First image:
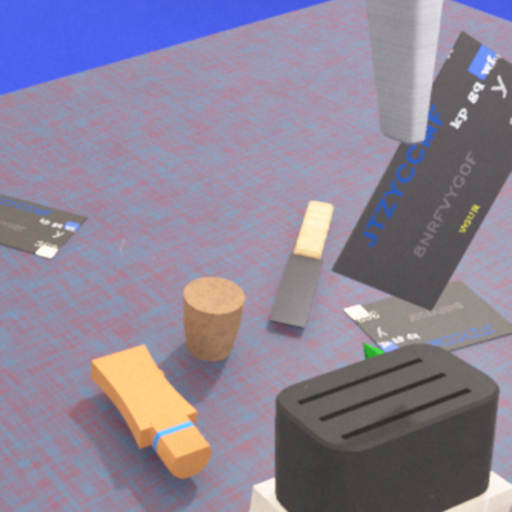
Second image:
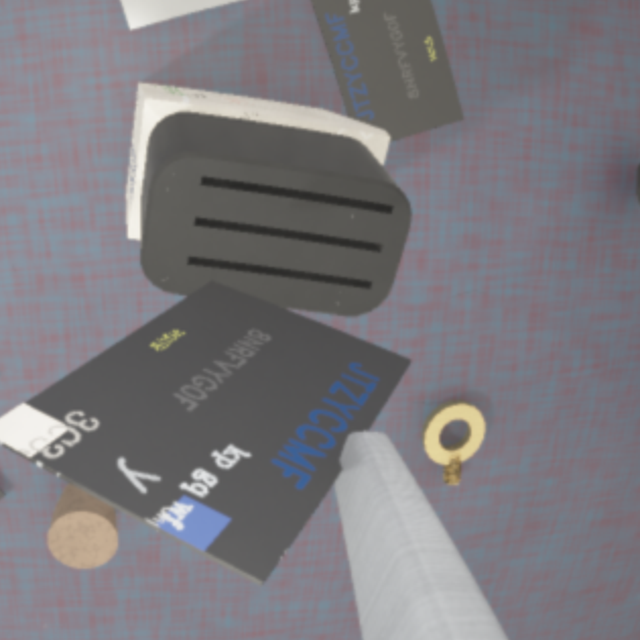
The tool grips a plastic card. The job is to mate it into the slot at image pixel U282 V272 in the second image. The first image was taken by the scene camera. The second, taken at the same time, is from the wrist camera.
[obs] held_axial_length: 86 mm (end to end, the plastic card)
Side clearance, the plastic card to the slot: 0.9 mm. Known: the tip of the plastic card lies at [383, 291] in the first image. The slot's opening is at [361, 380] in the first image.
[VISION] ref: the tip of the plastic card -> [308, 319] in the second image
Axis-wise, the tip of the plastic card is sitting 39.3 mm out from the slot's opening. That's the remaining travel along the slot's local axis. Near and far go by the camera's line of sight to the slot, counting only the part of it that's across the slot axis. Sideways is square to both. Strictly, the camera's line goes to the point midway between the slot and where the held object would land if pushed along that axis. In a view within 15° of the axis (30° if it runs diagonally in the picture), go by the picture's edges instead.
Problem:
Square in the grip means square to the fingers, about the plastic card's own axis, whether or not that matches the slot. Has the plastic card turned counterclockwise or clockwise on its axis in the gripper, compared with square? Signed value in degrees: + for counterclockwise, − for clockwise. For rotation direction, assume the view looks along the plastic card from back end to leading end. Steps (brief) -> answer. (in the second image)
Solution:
Across its leading end, its midline runs from [216, 283] to [406, 358]
Square in the fingers, that would run from [216, 284] to [406, 357]
So it's rolled about 1° clockwise
Answer: -1
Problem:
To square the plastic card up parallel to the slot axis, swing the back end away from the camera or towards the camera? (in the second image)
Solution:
Away
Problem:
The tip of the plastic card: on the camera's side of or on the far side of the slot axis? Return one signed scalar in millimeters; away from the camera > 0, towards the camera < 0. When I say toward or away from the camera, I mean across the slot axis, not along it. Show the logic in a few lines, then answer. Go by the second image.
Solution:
The second image: leading end at [308, 319], slot at [282, 272]
The first image: leading end at [383, 291], slot at [361, 380]
Let g be the gap along the axis, d the offset away from the second image's camera, and s the offset to the right in the second image
s ≈ 2.7 mm
In the second image it looks 12.6 mm out along the axis: 0.48 g + 0.88 d - 0.01 s = 12.6
In the first image it looks 30.7 mm out along the axis: 0.85 g + 0.18 d - 0.5 s = 30.7
Solving: g = 39.2 mm, d = -7.0 mm
Answer: -7.0
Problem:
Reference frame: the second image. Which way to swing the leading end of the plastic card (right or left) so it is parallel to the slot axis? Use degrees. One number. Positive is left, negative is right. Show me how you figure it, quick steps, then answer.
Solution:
Leading end at [308, 319]
50 mm back along its center line: [216, 407]
If it were straight, that would be at [352, 455]
The difference has a component of 116.3 px left
At about 5.24 px/mm, that's 116.3 / 5.24 = 22.2 mm
Its back end leans asin(22.2 / 50) = 26° that way, so its leading end points right
Answer: 26
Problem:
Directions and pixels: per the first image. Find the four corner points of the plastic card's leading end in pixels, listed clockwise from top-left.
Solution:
[333, 271], [427, 309], [429, 310], [335, 272]
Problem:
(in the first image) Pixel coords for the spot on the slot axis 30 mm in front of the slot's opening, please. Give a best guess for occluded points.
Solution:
[364, 307]
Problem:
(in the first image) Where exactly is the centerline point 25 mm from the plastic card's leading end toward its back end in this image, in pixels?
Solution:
[419, 227]
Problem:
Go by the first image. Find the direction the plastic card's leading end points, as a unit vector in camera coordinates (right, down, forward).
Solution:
[-0.44, 0.88, 0.17]
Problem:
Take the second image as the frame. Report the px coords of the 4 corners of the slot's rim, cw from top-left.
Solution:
[188, 256], [372, 281], [370, 289], [187, 264]
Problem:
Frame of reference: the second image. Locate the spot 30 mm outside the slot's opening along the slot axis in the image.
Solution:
[300, 326]
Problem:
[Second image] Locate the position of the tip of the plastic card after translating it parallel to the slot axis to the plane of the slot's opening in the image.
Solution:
[283, 248]
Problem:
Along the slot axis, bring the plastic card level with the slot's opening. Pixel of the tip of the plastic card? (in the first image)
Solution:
[378, 389]
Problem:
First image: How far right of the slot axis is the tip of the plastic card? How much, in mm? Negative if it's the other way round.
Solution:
5.9
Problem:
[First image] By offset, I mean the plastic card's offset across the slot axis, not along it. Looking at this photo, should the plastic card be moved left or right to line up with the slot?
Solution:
It should be moved left.
